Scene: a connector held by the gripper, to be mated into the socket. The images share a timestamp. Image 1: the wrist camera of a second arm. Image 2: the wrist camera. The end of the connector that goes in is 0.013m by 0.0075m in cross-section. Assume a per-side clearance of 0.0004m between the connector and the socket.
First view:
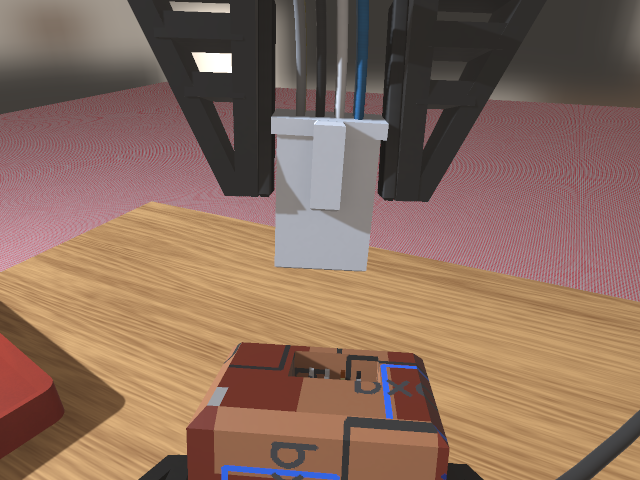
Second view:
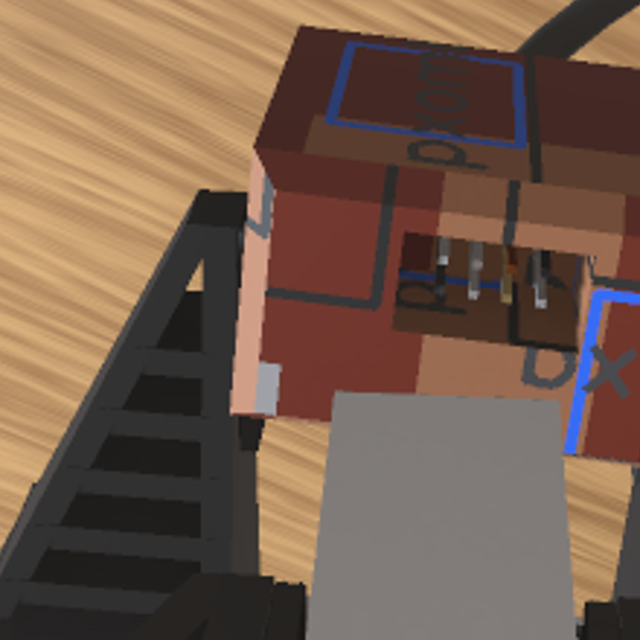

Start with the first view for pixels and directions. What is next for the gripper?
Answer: Swing the connector's tail end 11° away from the viewer, pivoting on its tip. Twist it 5° clockwise, as seen from its tail end. Move the connector 2.9 mm to the right and 0.9 mm toward the viewer. Then slide it straight in.
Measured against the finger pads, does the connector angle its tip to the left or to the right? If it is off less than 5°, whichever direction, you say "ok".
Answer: ok
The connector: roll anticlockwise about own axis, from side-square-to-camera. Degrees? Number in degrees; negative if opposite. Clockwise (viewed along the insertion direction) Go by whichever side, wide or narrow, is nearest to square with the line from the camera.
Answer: 2
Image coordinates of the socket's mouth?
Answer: (335, 365)
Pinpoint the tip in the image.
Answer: (320, 258)
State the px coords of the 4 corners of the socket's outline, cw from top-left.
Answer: (294, 350), (378, 356), (380, 382), (287, 376)
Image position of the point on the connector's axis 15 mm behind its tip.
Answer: (326, 160)
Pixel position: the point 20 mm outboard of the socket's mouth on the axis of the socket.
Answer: (340, 240)
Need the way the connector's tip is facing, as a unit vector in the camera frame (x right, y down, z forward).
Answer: [-0.06, 0.91, 0.40]
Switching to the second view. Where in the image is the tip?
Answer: (444, 436)
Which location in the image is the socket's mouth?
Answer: (492, 293)
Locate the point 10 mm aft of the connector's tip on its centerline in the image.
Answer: (441, 590)
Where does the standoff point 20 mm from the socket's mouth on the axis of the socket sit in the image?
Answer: (491, 489)
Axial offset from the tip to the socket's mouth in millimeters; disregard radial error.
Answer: 16.9 mm
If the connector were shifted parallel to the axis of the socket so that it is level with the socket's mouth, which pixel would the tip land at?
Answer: (453, 279)
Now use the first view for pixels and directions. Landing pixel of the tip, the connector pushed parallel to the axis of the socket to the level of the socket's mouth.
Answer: (316, 362)
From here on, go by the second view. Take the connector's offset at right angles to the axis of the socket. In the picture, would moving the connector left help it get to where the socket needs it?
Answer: No
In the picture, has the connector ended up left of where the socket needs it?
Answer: Yes
